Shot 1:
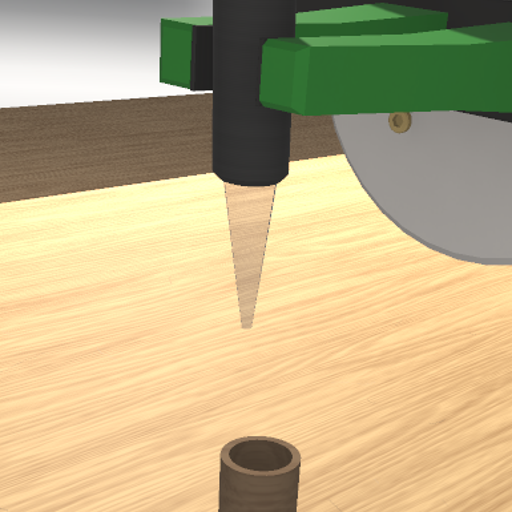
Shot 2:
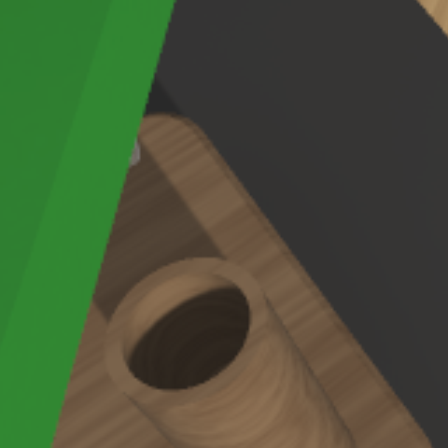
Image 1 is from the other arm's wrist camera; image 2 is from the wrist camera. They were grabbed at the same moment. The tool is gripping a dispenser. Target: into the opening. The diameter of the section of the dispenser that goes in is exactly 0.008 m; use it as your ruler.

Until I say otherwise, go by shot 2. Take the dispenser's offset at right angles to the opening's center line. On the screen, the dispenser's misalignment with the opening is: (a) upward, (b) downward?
(a) upward

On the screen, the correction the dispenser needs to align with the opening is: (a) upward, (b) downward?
(b) downward

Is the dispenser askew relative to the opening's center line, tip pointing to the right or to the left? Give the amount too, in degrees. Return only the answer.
0 deg

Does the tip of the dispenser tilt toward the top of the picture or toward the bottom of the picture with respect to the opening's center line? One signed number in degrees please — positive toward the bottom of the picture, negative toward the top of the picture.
2

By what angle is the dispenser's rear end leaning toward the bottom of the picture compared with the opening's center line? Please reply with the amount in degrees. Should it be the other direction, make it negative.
-2
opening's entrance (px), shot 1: x=260, y=455
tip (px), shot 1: x=246, y=327
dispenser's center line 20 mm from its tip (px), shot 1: x=249, y=202
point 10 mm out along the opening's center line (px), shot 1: x=263, y=404
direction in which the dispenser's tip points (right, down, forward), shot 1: [-0.07, 0.85, 0.52]
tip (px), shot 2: x=130, y=157
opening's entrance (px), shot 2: x=186, y=330
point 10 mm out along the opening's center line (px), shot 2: x=156, y=291
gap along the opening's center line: 0.0257 m
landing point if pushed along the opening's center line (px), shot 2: x=208, y=273
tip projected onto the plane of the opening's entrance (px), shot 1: x=239, y=466

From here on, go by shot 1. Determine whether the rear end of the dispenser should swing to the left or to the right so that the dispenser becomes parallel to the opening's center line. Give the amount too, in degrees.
1 deg right
